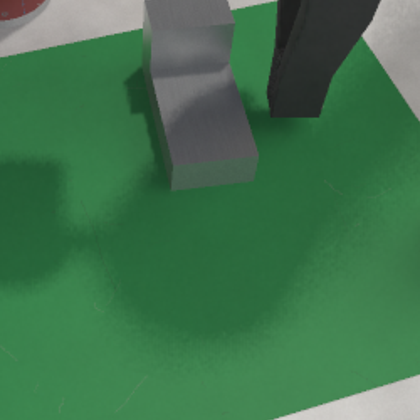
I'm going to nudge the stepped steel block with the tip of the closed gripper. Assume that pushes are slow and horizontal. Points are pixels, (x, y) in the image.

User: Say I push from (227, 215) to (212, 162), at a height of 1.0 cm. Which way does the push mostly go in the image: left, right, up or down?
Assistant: up

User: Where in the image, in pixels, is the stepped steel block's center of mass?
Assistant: (193, 86)

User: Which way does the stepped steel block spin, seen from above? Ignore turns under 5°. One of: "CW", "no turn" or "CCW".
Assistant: no turn
